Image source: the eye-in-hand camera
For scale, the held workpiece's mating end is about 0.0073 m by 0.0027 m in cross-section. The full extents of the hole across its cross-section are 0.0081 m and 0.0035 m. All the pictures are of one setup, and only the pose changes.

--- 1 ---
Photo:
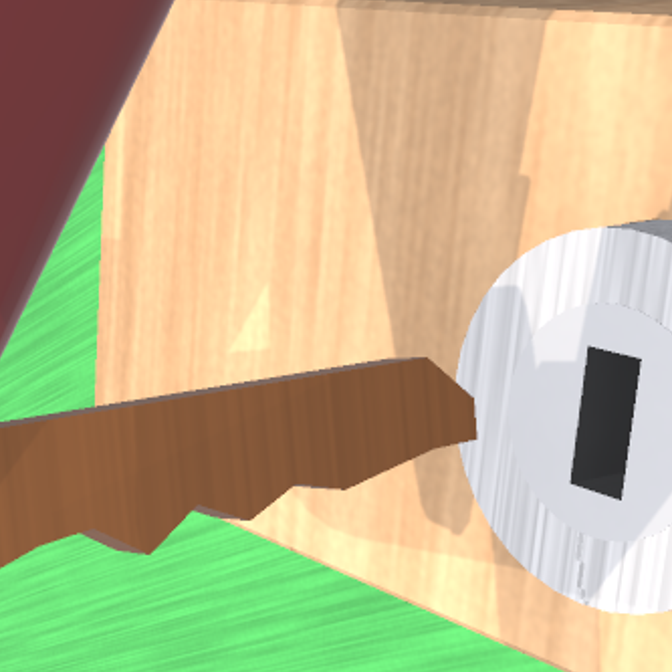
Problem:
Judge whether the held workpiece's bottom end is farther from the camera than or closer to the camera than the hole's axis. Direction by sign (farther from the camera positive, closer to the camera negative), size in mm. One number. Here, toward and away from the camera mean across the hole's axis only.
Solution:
0.8

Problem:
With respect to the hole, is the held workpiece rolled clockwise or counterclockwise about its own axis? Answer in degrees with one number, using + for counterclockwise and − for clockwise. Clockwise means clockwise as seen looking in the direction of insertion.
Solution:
13

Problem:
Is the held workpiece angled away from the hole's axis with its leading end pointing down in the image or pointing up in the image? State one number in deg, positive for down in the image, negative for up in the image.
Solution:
0

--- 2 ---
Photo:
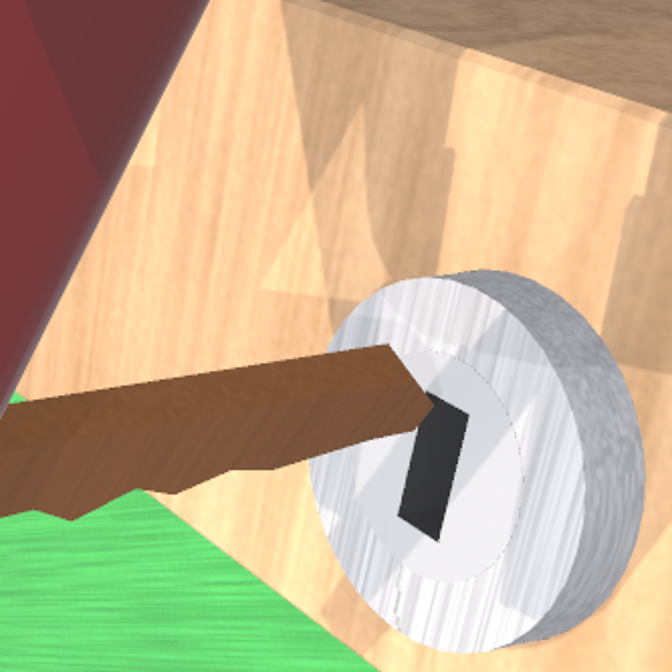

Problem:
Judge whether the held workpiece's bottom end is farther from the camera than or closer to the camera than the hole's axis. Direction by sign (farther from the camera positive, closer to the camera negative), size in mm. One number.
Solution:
-2.3

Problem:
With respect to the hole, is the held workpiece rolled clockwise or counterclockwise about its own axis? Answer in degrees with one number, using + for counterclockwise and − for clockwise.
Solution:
-26

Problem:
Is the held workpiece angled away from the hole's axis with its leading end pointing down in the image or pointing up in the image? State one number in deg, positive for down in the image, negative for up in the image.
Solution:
-1

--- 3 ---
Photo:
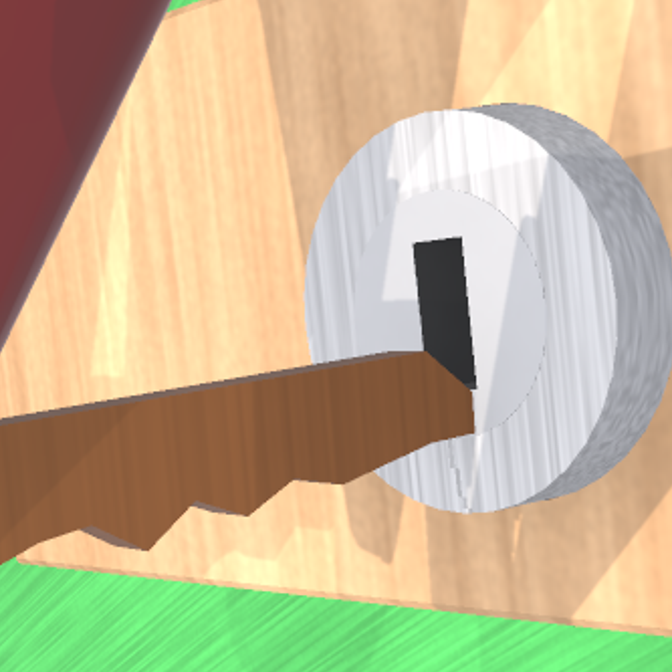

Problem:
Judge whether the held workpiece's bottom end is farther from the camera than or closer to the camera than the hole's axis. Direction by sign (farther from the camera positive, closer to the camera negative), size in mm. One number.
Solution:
0.4

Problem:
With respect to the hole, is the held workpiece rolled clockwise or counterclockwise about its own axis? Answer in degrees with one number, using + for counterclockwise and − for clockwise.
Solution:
-2

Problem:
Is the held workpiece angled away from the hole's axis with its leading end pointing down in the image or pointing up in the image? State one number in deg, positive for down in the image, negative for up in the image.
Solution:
0

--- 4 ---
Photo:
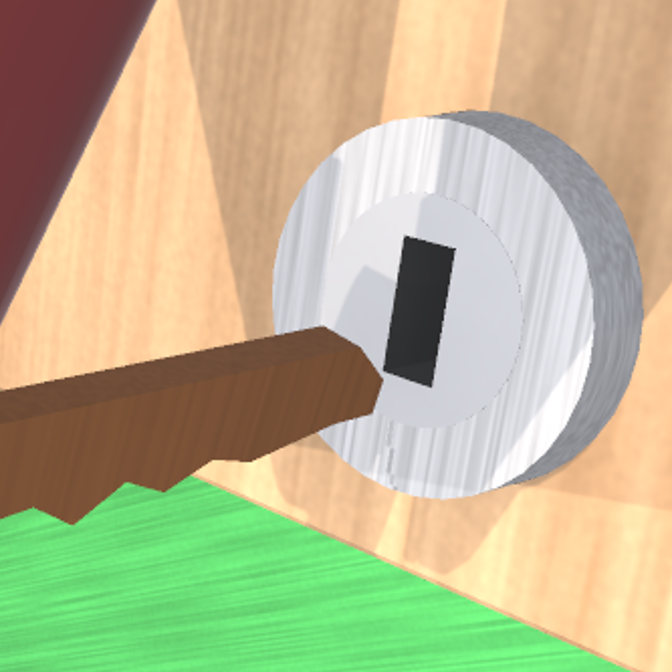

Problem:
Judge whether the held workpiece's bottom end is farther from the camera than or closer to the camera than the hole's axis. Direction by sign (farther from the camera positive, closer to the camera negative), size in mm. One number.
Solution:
2.6

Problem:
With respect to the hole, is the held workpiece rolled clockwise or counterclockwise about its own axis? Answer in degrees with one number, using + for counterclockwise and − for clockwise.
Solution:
-11

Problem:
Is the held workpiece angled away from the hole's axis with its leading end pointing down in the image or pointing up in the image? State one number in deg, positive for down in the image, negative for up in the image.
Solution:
0
